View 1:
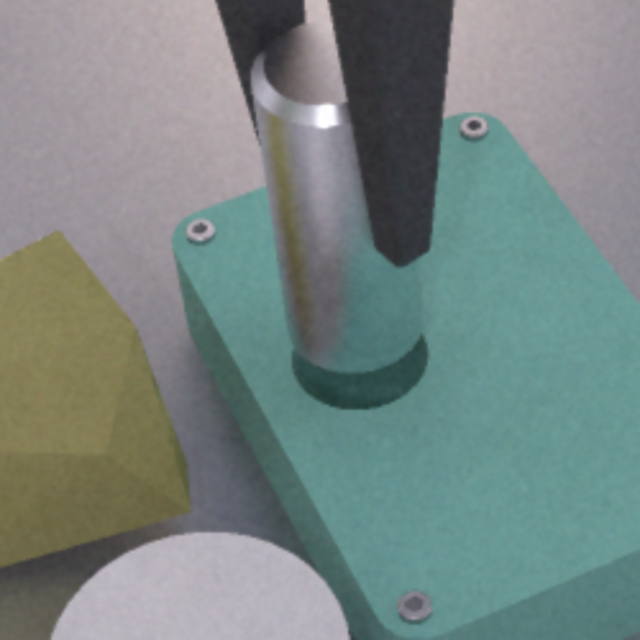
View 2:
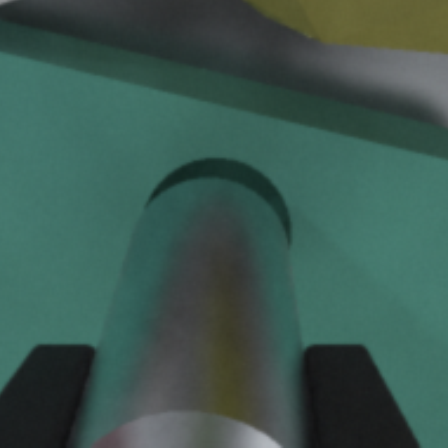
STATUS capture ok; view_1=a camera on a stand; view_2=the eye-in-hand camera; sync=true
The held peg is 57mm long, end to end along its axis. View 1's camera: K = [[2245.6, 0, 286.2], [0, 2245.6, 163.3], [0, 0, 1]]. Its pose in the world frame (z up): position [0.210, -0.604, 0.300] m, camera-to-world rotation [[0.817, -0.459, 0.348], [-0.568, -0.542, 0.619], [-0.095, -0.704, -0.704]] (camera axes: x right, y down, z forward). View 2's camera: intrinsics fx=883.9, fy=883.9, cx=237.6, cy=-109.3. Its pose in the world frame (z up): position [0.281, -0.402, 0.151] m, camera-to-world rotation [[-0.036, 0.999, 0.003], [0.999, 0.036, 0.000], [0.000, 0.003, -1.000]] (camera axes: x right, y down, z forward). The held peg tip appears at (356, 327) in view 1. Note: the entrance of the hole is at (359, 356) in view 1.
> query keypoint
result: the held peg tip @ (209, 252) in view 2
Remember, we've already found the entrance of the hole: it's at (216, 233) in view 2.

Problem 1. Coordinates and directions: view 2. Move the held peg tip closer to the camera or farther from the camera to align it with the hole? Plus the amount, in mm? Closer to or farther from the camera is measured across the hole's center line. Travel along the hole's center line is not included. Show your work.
View 2: tip at (209, 252), hole at (216, 233)
View 1: tip at (356, 327), hole at (359, 356)
Let g be the gap along the axis, d the offset away from view 2's camera, and s the offset to the right in view 2
s ≈ -0.8 mm
In view 2 it looks 2.5 mm out along the axis: 0.36 g + 0.93 d + 0.01 s = 2.5
In view 1 it looks 4.5 mm out along the axis: 0.65 g + 0.37 d + 0.67 s = 4.5
Solving: g = 8.0 mm, d = -0.4 mm
Answer: farther, 0.4 mm
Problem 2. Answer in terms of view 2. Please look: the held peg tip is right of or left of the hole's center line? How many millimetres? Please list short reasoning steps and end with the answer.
Tip at (209, 252), hole at (216, 233)
Gap along the axis ≈ 8.0 mm
Pushed straight in, it lands at (211, 229)
Its miss has a component of 5.1 px left
Scale that way ≈ 6.83 px/mm
Offset = 5.1 / 6.83 = 0.7 mm
Answer: left, 0.7 mm
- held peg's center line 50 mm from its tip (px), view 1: (330, 99)
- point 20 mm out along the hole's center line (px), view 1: (350, 273)
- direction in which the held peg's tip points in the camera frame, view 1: [0.10, 0.70, 0.70]
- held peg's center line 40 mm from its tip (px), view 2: (195, 431)
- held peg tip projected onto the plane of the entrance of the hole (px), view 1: (360, 360)
